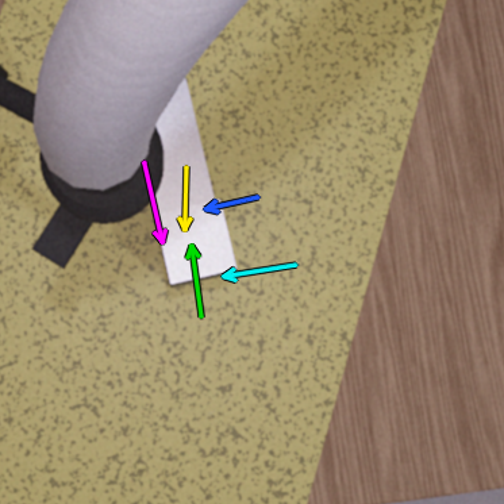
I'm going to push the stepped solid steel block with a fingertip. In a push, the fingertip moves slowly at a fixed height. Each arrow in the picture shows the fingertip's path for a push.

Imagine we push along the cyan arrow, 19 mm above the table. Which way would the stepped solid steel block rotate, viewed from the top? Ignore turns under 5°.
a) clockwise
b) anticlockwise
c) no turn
a
